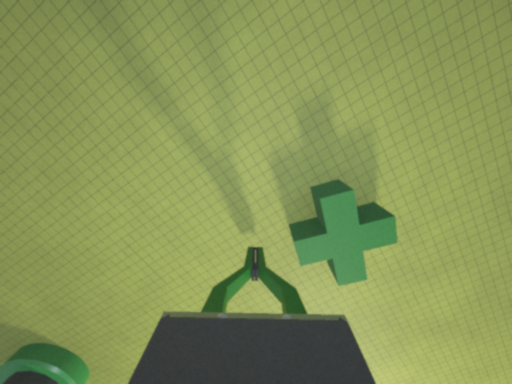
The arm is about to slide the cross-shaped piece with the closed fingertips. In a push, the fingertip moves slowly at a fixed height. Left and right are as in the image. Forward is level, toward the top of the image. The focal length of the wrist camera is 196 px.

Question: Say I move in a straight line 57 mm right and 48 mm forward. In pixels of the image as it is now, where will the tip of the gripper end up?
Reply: (324, 202)

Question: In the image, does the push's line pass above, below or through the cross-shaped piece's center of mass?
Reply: Above it

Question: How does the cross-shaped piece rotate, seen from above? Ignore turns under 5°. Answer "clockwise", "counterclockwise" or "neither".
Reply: clockwise

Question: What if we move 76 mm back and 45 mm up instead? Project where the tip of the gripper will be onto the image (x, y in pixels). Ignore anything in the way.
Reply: (254, 365)

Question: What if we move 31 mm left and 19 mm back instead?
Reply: (221, 268)

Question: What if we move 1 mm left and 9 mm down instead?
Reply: (254, 246)

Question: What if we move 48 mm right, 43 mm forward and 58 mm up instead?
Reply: (341, 251)

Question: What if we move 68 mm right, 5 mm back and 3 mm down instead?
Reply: (329, 254)
